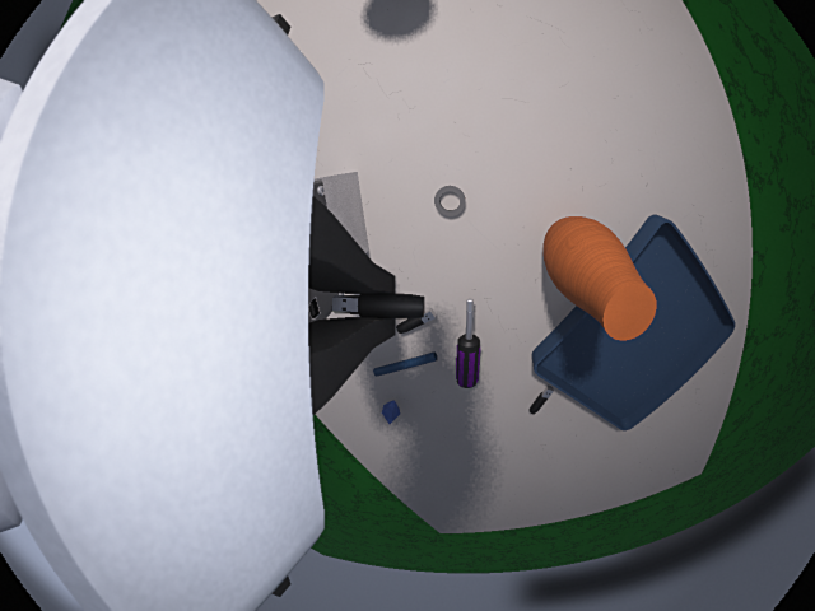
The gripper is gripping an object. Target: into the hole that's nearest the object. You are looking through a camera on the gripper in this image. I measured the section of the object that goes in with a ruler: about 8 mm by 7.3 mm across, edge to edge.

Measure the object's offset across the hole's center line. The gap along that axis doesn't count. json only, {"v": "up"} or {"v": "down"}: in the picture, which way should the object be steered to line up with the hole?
{"v": "down"}
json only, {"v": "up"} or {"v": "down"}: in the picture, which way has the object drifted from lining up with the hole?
{"v": "up"}
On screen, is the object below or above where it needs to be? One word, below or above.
above
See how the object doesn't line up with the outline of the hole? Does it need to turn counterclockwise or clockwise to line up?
counterclockwise
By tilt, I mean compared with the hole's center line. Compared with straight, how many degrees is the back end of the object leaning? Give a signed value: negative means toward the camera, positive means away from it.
+6°
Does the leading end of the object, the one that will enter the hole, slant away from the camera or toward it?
toward
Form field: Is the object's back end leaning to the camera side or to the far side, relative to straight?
The back end leans 6° to the far side.
